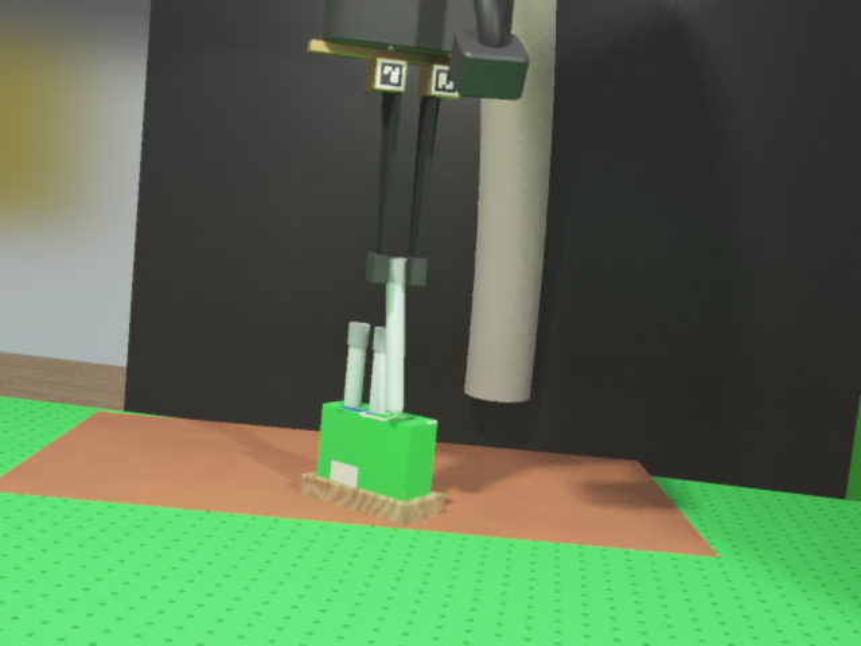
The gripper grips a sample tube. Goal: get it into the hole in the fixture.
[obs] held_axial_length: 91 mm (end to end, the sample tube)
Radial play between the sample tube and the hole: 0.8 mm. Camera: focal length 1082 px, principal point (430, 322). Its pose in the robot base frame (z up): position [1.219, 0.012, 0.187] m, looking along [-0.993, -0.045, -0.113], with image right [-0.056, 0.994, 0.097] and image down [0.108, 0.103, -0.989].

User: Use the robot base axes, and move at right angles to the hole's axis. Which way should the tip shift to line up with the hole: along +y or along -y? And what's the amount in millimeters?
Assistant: 4.7 mm +y

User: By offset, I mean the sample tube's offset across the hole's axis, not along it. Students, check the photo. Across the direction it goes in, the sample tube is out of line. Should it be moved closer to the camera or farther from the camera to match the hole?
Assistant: Farther

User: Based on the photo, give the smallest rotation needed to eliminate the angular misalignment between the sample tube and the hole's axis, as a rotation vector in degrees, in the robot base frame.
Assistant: [-5, -2, 0]

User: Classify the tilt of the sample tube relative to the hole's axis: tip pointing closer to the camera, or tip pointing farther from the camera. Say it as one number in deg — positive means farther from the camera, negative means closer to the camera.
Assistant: 1

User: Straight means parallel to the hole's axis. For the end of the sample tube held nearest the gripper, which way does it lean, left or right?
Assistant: left

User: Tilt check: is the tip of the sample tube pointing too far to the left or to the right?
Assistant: right

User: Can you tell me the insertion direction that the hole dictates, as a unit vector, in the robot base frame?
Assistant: [0.00, 0.00, -1.00]
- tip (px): (394, 415)
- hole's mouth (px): (403, 417)
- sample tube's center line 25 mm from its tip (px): (394, 372)
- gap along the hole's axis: 4.1 mm
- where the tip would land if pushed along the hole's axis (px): (393, 421)
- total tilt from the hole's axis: 5°
